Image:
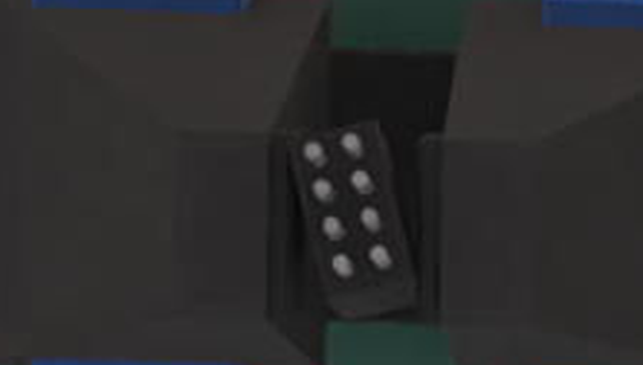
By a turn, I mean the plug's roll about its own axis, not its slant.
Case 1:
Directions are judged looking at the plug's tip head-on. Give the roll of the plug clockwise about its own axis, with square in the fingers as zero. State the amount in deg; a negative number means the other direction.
-15

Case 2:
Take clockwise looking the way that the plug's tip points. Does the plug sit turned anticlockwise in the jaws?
No
